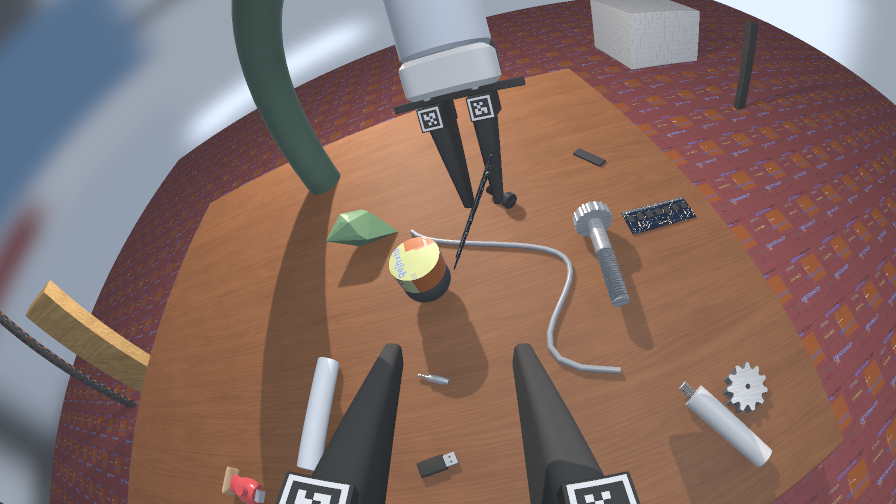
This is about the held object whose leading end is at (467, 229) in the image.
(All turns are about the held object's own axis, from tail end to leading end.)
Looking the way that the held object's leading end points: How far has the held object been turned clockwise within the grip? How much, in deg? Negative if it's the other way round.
-30
